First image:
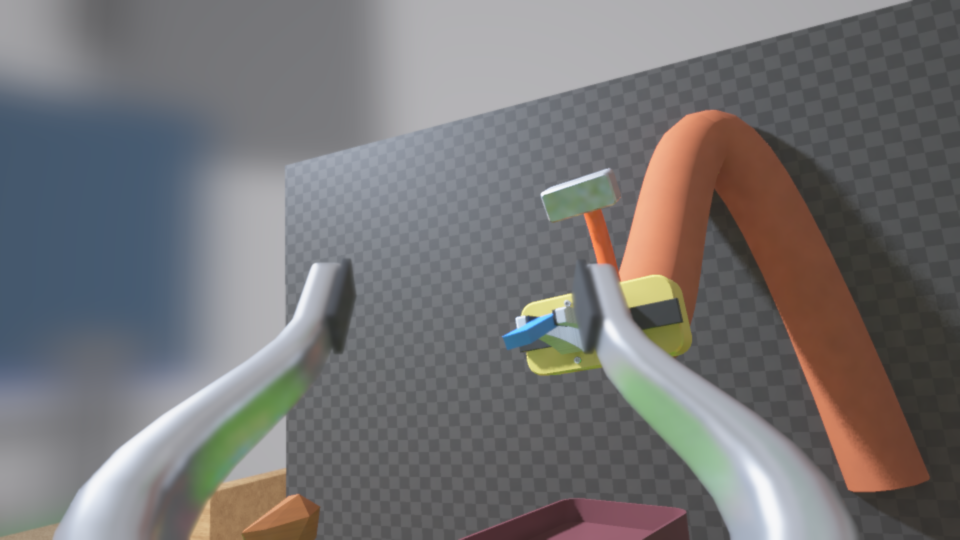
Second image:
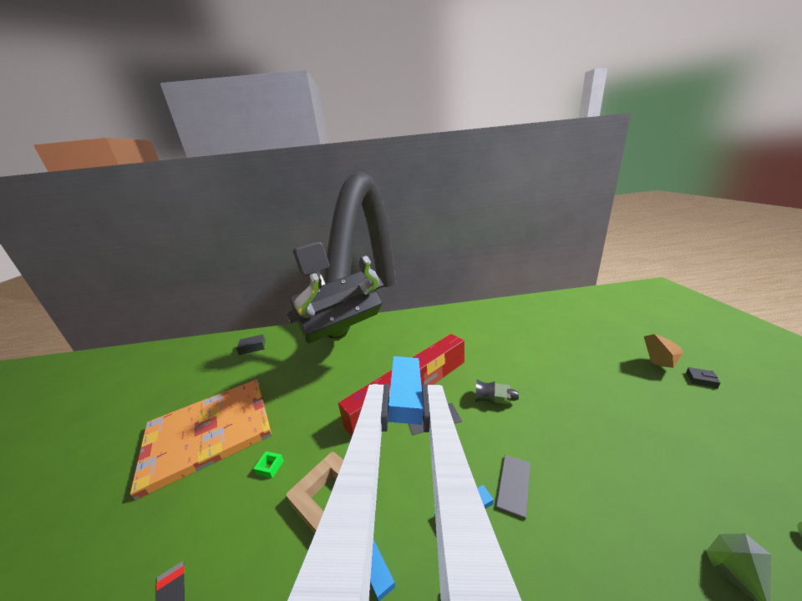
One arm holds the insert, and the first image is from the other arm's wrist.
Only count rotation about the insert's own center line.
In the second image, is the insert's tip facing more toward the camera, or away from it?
Away
